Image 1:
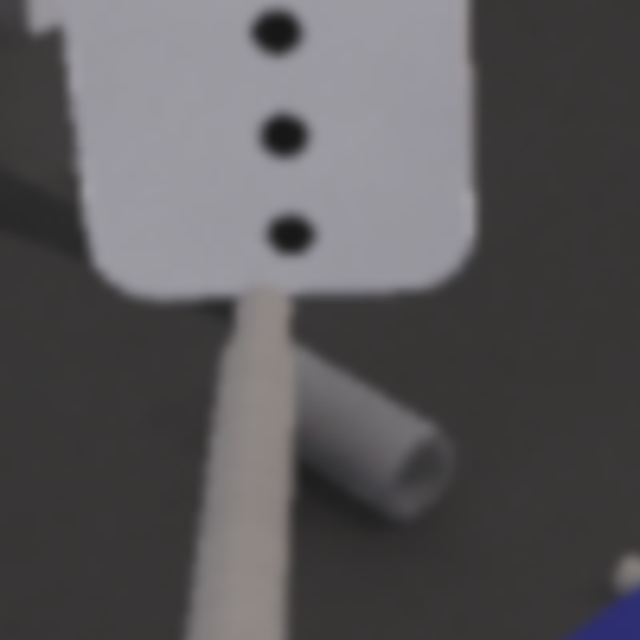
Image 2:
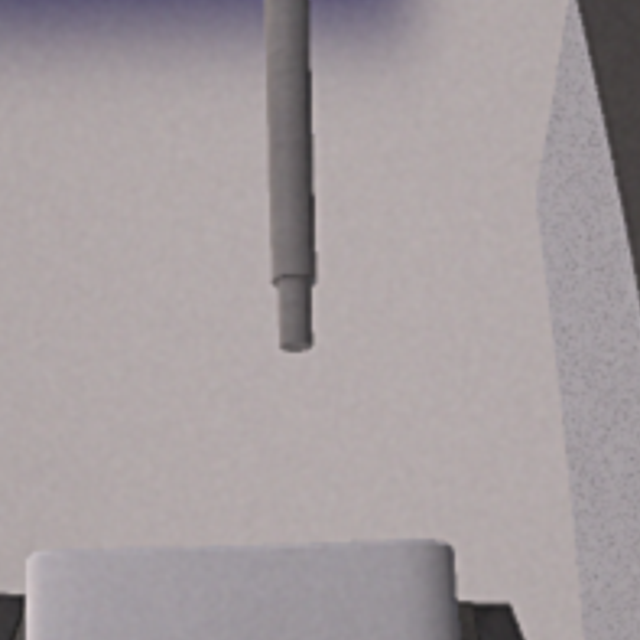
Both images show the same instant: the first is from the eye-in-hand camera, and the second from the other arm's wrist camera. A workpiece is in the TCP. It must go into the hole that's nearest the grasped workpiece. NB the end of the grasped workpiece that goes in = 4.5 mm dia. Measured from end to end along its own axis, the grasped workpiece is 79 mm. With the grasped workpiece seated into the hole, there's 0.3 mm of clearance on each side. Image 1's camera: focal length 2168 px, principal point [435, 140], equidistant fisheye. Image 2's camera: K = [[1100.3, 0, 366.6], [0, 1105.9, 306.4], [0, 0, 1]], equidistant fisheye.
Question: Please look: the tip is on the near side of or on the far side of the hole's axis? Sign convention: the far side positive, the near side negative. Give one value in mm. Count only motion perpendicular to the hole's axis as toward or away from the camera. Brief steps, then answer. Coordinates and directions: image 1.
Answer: Image 1: tip at [264, 304], hole at [284, 136]
Image 2: tip at [296, 347], hole at [291, 566]
Let g be the gap along the axis, d the offset away from image 1's camera, and s the offset to the right in image 1
s ≈ -0.4 mm
In image 1 it looks 14.8 mm out along the axis: 0.46 g + 0.89 d = 14.8
In image 2 it looks 28.7 mm out along the axis: 0.99 g + 0.02 d - 0.12 s = 28.7
Solving: g = 28.9 mm, d = 1.7 mm
Final answer: 1.7

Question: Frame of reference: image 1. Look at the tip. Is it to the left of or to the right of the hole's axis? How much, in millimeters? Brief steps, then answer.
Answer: Tip at [264, 304], hole at [284, 136]
Gap along the axis ≈ 28.8 mm
Pushed straight in, it lands at [278, 150]
Its miss has a component of 4.5 px left
Scale that way ≈ 10.12 px/mm
Offset = 4.5 / 10.12 = 0.4 mm
Final answer: 0.4 mm left
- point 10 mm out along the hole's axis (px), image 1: [279, 184]
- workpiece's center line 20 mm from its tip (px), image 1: [252, 436]
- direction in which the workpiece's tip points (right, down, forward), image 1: [-0.02, -0.46, 0.89]
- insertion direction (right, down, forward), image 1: [-0.02, -0.46, 0.89]
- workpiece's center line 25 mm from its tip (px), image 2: [291, 178]
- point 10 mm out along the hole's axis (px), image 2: [288, 489]
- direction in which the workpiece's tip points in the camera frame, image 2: [0.05, 0.94, -0.35]
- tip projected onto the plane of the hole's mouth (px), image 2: [304, 565]
